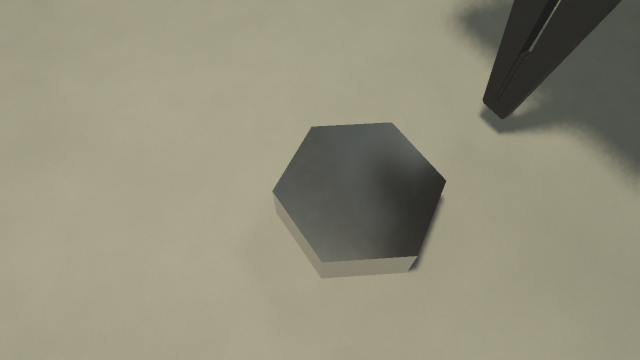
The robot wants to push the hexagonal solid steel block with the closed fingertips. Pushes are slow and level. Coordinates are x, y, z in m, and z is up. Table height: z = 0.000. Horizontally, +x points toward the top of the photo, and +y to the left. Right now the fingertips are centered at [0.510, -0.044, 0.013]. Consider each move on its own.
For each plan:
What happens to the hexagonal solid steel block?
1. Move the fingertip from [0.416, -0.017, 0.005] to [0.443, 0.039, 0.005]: It slides, and turns clockwise by about 20° (seen from above).
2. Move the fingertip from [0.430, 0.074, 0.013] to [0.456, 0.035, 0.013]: It slides along with almost no turn.
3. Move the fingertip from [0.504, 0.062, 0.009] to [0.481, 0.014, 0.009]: It slides, and turns clockwise by about 30° (seen from above).
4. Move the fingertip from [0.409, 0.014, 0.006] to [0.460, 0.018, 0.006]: It slides along with almost no turn.
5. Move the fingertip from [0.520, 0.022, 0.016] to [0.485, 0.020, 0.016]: It slides along with almost no turn.
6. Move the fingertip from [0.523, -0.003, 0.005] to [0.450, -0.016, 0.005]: It slides, and turns clockwise by about 15° (seen from above).
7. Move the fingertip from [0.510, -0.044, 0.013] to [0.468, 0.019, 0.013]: It slides along with almost no turn.
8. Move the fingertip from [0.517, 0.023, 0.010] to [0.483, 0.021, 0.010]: It slides along with almost no turn.
